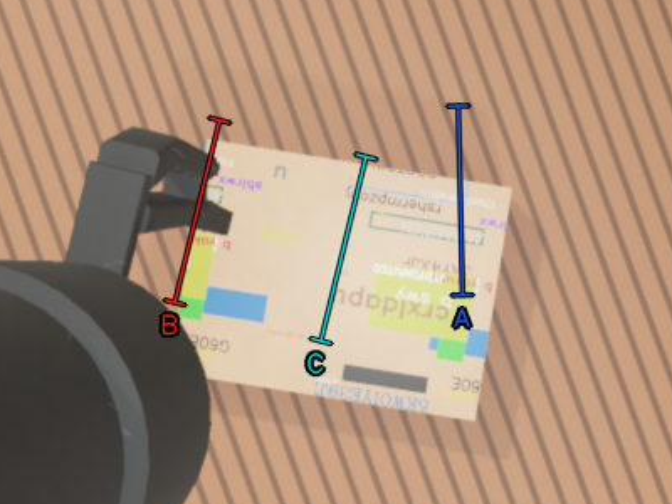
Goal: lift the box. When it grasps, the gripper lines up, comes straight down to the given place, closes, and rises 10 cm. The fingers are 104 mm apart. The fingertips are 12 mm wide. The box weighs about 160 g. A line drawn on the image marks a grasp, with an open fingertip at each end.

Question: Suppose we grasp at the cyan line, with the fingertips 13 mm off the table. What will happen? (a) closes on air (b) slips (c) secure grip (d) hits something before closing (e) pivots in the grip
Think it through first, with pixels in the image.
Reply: Open fingertips: (320, 341) and (365, 156)
Way in: a finger hits the box at (327, 347).
Answer: d
